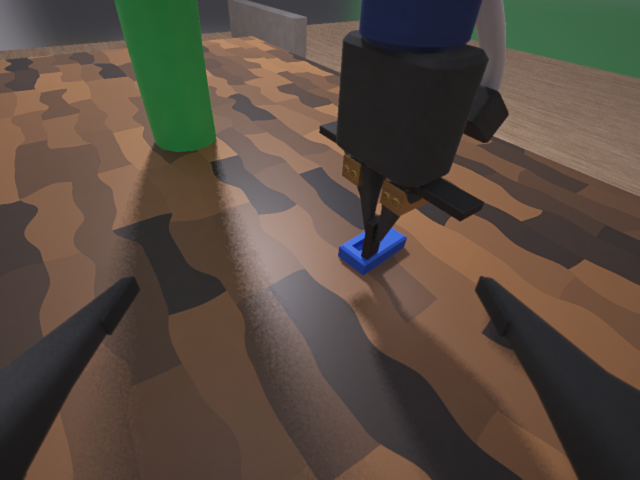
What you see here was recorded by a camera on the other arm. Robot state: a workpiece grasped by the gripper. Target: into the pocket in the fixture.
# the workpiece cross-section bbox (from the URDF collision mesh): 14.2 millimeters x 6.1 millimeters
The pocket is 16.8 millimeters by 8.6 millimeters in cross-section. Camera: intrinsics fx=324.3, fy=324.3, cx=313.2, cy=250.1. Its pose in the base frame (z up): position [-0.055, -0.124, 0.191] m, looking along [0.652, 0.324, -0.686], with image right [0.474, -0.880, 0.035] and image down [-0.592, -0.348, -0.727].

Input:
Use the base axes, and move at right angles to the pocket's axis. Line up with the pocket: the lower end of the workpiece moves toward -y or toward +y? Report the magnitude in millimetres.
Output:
10 mm +y

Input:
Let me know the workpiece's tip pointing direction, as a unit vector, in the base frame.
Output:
[0.00, 0.00, -1.00]

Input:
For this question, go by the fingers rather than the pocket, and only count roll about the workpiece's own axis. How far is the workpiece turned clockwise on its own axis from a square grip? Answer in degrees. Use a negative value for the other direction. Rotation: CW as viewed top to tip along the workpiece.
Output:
-9

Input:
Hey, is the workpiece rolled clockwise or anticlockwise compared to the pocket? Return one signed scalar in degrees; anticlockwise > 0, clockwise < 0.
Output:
3

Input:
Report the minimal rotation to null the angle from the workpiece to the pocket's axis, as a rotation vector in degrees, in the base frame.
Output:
[0, 0, 0]

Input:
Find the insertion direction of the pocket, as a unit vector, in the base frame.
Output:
[0.00, 0.00, -1.00]

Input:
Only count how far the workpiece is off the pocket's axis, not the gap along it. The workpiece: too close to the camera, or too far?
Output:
Too close

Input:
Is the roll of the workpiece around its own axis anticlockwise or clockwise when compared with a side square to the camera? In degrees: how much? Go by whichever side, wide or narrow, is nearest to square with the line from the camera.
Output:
31° clockwise
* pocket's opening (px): [362, 244]
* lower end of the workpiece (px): [369, 254]
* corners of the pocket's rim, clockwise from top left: [351, 245], [365, 237], [373, 242], [359, 251]
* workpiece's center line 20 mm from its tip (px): [373, 235]
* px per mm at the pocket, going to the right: 1.2
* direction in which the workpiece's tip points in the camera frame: [-0.04, 0.73, 0.69]
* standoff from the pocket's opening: 1 mm
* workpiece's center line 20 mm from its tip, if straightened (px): [373, 235]
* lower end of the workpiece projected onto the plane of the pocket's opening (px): [369, 254]
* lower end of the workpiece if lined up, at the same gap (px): [362, 243]
